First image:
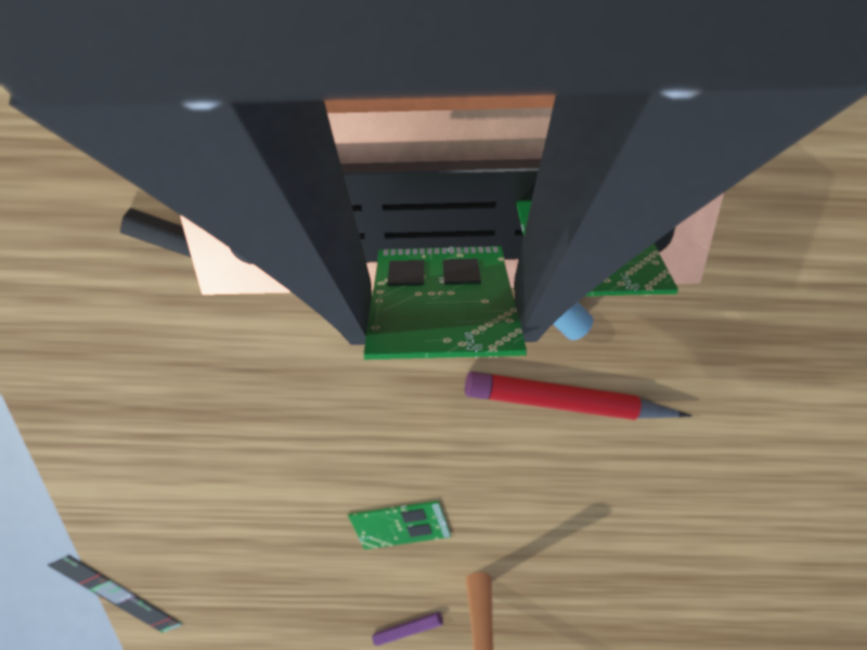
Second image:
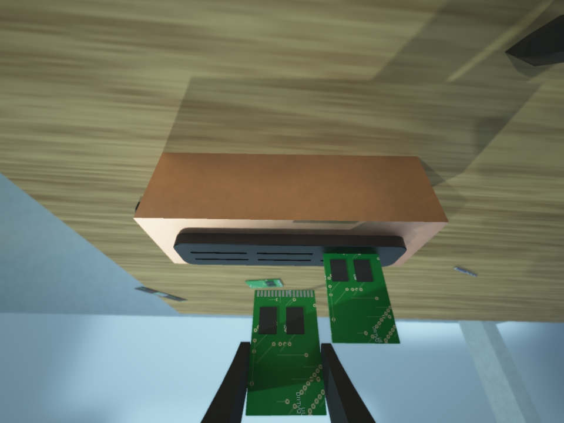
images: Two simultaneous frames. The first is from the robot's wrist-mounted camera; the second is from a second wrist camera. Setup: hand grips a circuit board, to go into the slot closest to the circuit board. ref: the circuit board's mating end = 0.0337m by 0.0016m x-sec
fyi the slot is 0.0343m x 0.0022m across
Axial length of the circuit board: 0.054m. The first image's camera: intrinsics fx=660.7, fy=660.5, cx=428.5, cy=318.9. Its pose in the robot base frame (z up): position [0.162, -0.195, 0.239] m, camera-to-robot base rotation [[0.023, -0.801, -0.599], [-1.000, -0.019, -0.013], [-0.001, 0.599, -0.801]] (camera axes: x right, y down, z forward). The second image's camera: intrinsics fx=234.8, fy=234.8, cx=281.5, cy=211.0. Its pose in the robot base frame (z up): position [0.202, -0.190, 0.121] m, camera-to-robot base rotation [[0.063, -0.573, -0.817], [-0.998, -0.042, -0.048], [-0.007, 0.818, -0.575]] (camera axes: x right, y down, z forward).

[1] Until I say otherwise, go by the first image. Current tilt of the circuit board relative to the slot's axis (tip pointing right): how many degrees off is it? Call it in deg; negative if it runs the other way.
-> -1
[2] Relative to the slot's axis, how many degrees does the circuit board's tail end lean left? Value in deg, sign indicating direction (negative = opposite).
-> -1
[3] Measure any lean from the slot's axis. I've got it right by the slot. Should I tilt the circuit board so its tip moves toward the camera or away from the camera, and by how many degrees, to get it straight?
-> Tip toward the camera, 7°
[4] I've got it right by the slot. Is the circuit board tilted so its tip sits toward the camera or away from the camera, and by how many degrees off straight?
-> Tip away from the camera, 7°
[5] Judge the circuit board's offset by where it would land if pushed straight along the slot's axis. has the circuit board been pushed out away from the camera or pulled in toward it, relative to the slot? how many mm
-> pushed out away from the camera, 2.6 mm
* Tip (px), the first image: x=439, y=250
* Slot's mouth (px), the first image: x=439, y=206
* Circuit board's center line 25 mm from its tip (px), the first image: x=441, y=291
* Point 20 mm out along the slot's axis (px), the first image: x=439, y=239
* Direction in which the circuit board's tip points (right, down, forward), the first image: [-0.01, -0.49, 0.87]
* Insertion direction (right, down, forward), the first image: [0.00, -0.60, 0.80]
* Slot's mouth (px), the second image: x=284, y=253
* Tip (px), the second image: x=284, y=290
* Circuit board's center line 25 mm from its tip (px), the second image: x=285, y=339
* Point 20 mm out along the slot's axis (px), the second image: x=284, y=286
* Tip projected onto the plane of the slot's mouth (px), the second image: x=284, y=255
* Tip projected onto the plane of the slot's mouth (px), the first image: x=439, y=213
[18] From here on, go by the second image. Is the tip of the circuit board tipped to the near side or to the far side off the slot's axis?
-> Far side
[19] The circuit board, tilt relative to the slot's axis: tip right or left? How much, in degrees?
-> 1° left
